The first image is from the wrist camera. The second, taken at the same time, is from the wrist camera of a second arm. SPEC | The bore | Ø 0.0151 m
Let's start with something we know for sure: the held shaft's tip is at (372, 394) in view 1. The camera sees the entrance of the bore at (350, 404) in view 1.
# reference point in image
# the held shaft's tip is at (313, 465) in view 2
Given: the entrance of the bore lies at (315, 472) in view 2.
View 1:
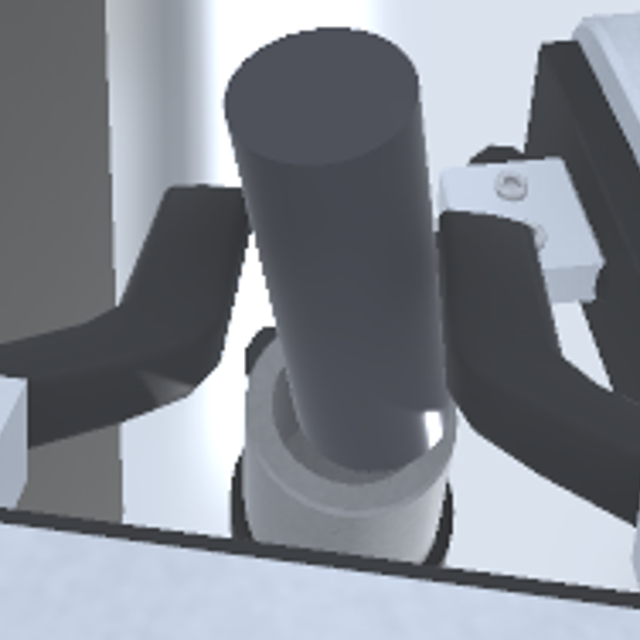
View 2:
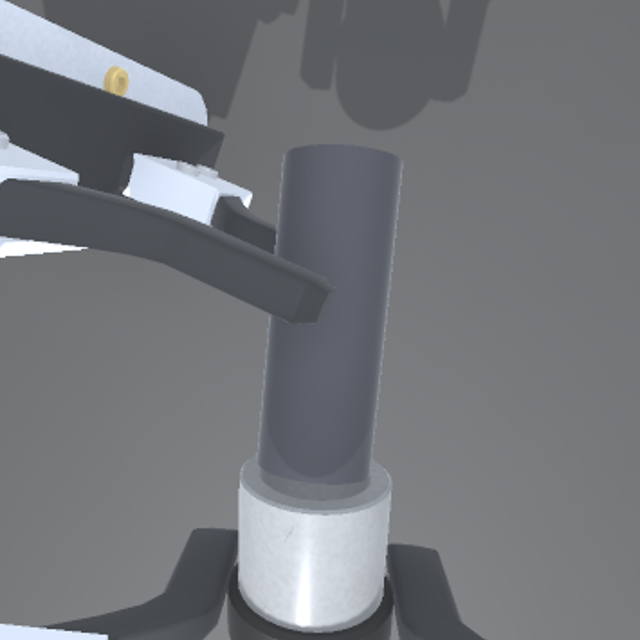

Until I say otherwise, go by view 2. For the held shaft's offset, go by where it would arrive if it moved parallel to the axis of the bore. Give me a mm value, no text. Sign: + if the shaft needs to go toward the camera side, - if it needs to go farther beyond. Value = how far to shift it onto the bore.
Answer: -2.0
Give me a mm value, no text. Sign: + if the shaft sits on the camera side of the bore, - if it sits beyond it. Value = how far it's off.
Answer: 2.0
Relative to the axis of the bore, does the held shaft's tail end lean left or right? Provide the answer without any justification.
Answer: Right
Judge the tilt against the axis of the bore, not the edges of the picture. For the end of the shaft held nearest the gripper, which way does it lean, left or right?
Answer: right
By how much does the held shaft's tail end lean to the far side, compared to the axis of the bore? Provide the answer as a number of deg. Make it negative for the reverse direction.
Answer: 9
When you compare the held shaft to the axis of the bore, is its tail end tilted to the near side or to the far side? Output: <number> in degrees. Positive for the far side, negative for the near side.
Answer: 9
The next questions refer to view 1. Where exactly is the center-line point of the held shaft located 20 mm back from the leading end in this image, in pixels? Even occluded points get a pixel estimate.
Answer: (348, 255)
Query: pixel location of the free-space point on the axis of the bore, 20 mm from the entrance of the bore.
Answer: (363, 273)
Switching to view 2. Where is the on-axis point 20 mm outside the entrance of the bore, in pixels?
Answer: (321, 327)
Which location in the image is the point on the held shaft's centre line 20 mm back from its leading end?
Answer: (327, 312)
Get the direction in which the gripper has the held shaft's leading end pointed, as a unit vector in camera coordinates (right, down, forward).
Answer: [-0.09, 0.99, 0.09]
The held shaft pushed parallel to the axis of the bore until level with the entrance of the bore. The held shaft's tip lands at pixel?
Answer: (312, 479)
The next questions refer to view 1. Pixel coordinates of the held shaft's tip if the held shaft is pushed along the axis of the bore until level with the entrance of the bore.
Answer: (371, 406)
